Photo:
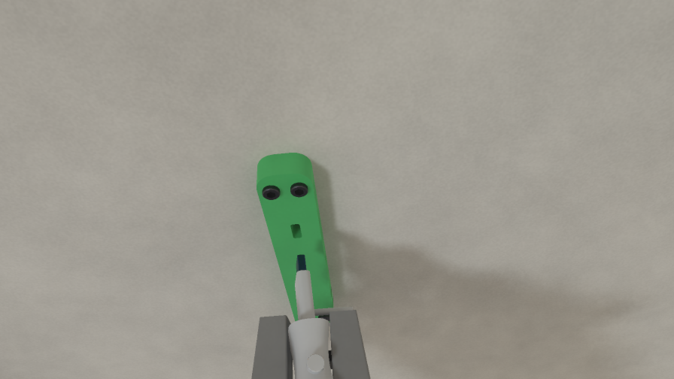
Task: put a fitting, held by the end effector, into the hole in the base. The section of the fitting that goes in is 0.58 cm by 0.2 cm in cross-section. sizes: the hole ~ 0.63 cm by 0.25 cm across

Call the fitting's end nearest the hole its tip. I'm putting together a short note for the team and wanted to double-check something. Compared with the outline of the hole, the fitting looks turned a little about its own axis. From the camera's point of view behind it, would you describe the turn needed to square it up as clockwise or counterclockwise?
Counterclockwise
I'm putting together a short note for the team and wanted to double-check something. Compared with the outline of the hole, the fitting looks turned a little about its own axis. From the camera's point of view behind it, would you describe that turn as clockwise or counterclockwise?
Clockwise
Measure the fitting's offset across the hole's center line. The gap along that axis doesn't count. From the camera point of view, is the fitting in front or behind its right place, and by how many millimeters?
Behind, 1 mm
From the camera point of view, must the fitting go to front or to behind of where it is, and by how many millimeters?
To front, 1 mm
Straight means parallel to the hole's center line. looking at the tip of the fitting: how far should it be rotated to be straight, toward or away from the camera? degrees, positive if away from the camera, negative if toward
+4°
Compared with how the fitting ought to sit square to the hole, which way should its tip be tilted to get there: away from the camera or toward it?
Away from the camera
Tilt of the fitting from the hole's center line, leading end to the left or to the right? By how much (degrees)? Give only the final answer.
4 degrees left
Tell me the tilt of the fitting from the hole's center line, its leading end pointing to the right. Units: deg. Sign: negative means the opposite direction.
-4
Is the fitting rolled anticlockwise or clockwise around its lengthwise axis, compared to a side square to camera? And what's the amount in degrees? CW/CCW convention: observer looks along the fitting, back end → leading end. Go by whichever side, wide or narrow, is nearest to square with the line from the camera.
7 degrees clockwise
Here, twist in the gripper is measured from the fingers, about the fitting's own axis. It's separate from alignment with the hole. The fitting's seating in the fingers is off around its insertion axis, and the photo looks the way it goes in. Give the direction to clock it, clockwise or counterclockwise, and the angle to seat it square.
counterclockwise, 11°
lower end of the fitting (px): (300, 260)
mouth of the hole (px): (296, 231)
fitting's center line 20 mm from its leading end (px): (308, 333)
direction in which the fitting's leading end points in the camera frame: [-0.14, -0.80, 0.59]
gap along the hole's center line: 8 mm
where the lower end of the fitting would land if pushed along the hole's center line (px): (299, 234)
